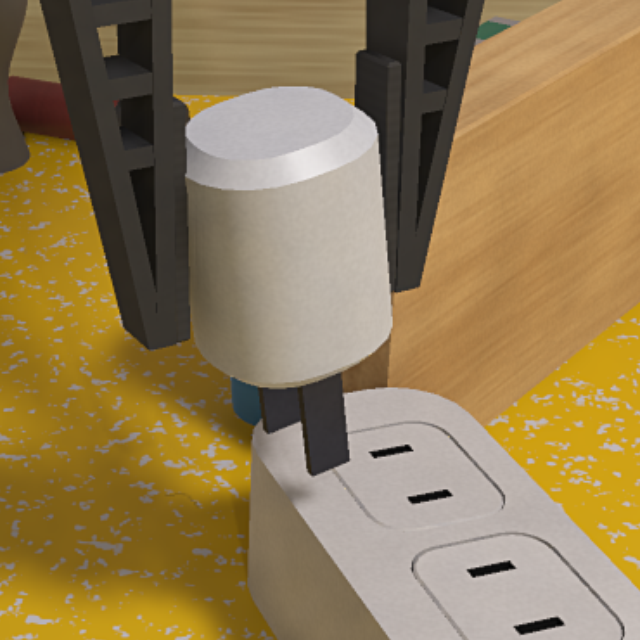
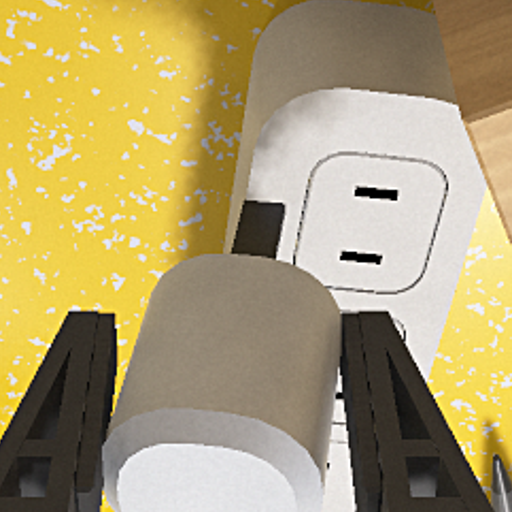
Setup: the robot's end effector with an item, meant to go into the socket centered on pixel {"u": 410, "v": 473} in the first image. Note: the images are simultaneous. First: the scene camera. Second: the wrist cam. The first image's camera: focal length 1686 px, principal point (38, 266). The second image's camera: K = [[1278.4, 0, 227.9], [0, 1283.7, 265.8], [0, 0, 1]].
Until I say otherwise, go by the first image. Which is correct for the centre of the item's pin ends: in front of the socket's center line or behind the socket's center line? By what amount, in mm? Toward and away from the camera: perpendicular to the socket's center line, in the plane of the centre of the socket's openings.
6.7 mm in front

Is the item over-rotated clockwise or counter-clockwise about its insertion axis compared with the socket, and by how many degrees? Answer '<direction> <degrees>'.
counter-clockwise 7.1

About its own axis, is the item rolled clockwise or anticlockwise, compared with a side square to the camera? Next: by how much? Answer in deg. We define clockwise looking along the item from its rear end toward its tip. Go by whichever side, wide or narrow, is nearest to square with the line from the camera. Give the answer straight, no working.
26.9° anticlockwise

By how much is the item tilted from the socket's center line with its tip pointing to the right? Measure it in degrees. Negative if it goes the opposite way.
7.3

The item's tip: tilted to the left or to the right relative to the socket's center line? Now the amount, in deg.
7.3° right

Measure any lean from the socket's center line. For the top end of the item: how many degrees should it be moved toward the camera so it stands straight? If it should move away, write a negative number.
-3.8°

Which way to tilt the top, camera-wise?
Away from the camera.

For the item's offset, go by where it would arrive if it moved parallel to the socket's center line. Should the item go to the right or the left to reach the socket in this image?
The right
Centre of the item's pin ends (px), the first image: (306, 447)
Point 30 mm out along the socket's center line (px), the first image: (424, 299)
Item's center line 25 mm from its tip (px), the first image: (289, 303)
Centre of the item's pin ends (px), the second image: (264, 238)
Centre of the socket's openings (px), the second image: (368, 226)
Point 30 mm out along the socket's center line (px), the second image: (384, 356)
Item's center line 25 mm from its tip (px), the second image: (240, 347)
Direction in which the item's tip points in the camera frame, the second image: [0.15, -0.61, 0.78]
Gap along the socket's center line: 7.6 mm
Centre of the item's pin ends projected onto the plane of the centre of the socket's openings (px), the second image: (263, 209)
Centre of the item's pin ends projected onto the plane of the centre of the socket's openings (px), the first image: (304, 489)
